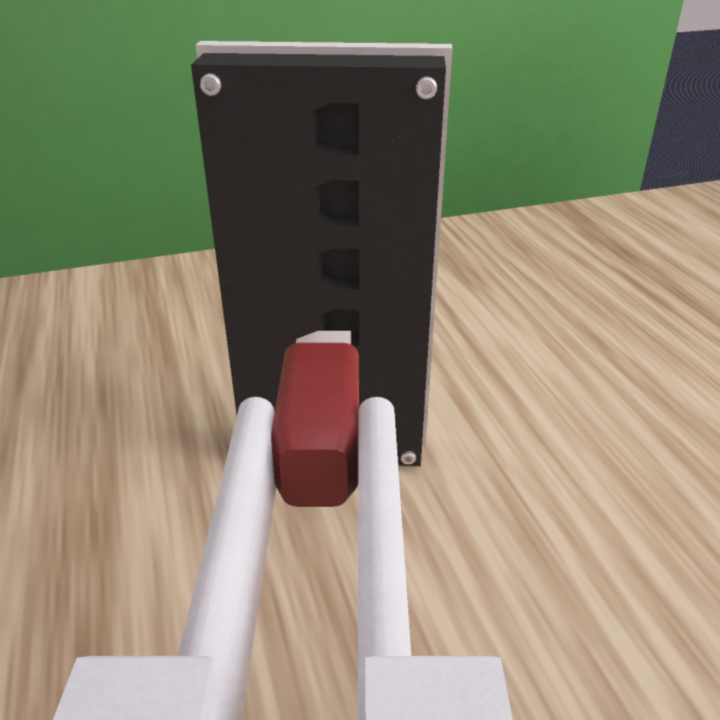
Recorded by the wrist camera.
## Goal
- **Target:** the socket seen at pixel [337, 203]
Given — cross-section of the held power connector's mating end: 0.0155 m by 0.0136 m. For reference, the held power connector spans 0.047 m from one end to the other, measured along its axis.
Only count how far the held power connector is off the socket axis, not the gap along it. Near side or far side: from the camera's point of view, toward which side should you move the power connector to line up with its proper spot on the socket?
Near side
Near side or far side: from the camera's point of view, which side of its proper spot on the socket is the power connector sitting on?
Far side
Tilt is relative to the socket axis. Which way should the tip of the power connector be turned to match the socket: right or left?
Right
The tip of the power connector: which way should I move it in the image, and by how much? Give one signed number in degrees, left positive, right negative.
-3°
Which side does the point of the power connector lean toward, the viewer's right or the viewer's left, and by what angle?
The viewer's left, 3°
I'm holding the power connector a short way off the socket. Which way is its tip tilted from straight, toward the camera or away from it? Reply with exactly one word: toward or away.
away
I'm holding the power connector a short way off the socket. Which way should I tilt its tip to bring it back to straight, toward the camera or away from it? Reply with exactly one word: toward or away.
toward
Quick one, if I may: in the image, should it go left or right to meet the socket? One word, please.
left
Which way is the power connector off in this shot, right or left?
It's off to the right.
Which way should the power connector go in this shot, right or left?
It should go left.
